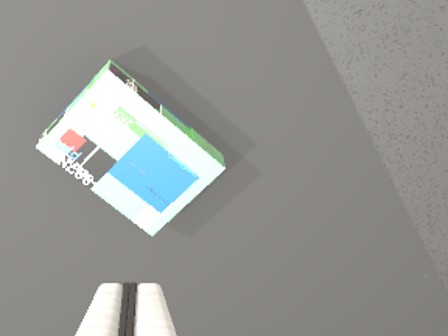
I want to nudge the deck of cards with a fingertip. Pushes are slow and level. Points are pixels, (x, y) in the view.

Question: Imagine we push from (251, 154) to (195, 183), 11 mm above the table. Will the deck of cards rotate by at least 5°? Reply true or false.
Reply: true
